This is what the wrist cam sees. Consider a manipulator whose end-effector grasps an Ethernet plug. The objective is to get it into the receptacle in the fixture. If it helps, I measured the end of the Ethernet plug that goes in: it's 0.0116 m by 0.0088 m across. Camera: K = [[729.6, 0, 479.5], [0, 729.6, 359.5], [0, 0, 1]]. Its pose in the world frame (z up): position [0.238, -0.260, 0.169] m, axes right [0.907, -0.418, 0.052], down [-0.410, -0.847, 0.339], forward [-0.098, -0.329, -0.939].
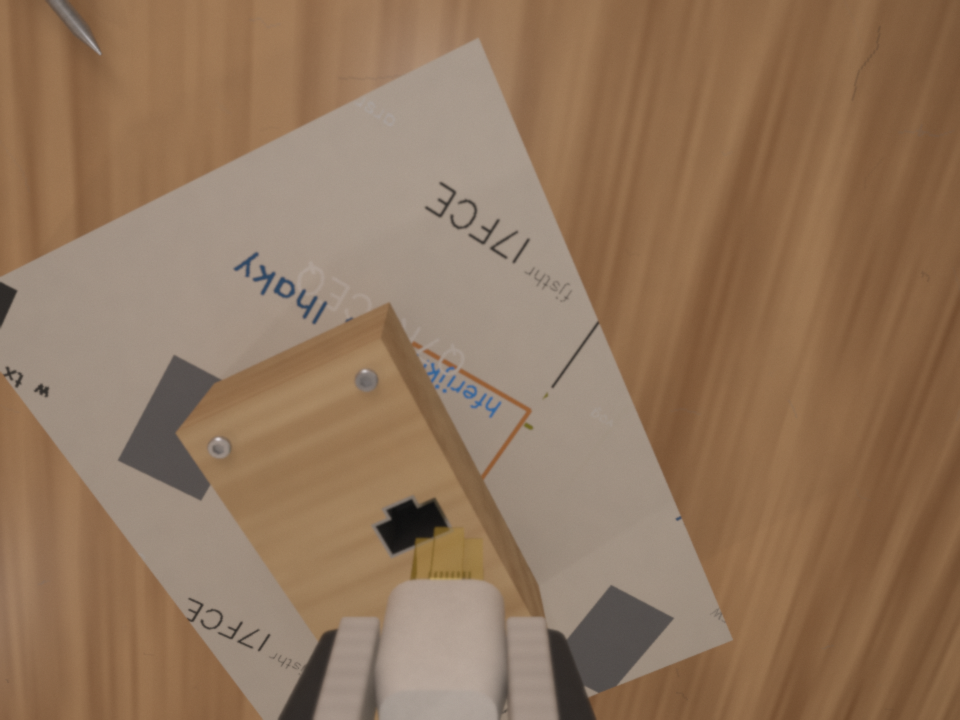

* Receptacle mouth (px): [412, 528]
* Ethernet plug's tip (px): [449, 554]
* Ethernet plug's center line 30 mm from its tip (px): [441, 680]
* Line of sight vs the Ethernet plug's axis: 33.7 degrees
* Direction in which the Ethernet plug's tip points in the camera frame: [0.00, -0.32, 0.95]
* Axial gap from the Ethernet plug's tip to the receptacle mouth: 8 mm
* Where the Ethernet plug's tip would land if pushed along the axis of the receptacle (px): [449, 529]

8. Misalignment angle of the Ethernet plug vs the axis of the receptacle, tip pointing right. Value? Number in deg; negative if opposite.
3.0

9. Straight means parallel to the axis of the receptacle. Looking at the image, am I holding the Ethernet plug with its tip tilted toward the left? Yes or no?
No

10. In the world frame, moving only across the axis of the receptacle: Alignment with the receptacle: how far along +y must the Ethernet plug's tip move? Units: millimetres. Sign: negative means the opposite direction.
3

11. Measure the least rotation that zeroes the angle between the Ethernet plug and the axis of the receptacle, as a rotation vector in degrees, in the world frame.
[2, 2, 0]

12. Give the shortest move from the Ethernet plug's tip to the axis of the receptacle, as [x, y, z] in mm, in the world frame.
[-5.9, 3.3, 0.0]

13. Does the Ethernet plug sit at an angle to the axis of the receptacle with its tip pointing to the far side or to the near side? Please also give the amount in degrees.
Far side, 1.0 degrees

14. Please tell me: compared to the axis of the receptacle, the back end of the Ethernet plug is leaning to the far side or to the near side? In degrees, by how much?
Near side, 1.0 degrees

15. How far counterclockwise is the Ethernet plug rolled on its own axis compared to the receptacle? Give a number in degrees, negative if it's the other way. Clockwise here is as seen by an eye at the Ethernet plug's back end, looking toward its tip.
-24.8
